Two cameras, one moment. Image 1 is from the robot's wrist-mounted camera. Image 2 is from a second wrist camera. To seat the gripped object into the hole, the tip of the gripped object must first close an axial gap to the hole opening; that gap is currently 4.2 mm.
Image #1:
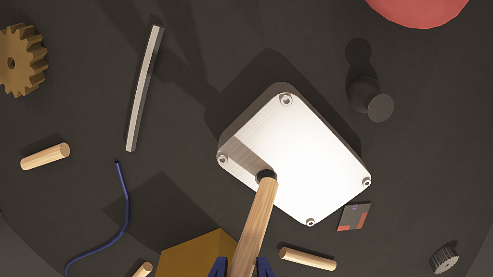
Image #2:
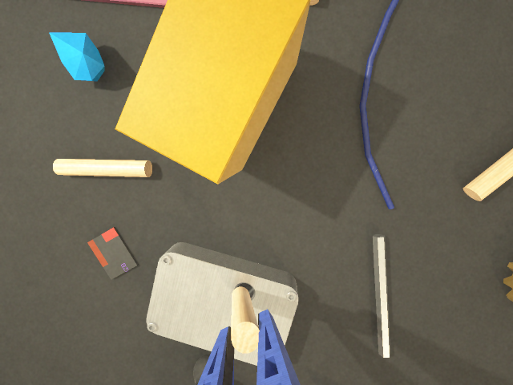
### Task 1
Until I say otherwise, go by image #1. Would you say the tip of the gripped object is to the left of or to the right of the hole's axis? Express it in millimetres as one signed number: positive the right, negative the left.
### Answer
+1.6

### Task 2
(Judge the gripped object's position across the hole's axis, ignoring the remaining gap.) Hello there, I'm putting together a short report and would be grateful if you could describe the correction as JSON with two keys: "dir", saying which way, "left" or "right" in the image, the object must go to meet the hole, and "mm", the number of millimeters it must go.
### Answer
{"dir": "left", "mm": 1.6}

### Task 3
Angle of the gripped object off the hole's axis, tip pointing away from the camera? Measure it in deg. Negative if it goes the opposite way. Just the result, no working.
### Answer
-9

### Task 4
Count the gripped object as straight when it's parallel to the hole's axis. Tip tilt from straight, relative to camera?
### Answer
9° toward the camera.

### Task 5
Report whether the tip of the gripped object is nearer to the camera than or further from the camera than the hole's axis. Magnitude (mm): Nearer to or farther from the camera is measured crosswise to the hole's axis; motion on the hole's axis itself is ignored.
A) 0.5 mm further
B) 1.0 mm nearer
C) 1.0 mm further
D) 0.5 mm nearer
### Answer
C

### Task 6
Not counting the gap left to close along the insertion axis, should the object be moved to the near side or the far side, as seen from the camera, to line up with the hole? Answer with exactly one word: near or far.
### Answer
near
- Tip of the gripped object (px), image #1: (269, 183)
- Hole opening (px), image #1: (266, 178)
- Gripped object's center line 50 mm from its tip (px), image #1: (244, 260)
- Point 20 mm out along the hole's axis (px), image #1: (268, 201)
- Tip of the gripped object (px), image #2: (240, 296)
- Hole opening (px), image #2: (244, 292)
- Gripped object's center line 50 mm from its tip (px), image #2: (244, 324)
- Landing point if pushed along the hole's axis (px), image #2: (241, 292)
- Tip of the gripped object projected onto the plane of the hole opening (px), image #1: (269, 179)
